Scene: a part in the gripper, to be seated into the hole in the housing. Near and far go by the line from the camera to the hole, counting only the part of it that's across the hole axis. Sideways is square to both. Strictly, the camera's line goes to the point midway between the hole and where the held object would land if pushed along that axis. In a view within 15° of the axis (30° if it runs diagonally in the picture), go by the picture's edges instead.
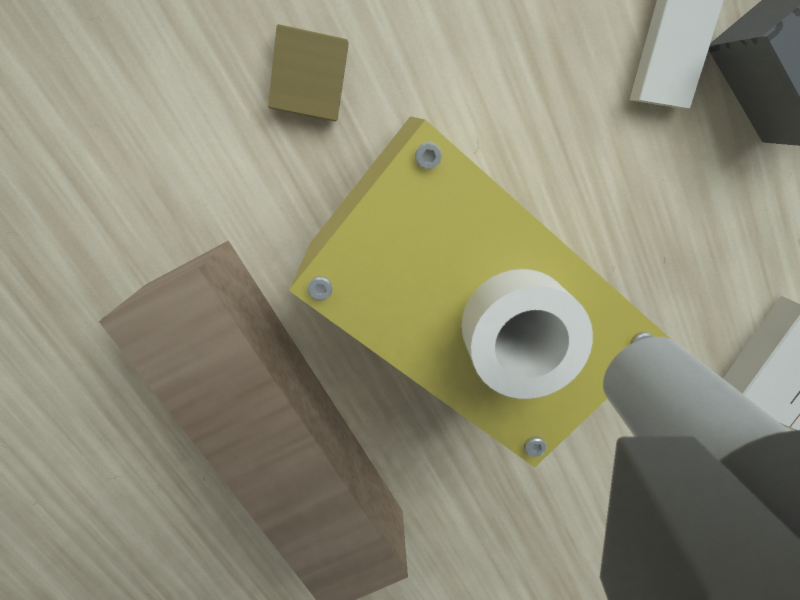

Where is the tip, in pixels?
(644, 374)
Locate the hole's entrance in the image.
(532, 344)
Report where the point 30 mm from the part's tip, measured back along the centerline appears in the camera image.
(772, 507)
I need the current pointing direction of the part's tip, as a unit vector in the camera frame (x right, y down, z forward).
[-0.14, -0.44, 0.89]
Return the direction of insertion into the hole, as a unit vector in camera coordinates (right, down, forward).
[-0.05, -0.34, 0.94]
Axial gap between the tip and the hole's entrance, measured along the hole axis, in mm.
28.8 mm
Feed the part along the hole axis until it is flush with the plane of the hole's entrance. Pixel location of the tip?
(583, 315)
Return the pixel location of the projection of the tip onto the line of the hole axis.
(577, 411)
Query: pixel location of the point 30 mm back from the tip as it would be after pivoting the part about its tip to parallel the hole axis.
(761, 488)
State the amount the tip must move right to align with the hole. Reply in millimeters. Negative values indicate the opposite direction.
-13.2
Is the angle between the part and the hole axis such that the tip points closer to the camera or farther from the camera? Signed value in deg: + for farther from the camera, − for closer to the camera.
-8.2
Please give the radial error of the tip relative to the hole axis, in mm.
13.4 mm
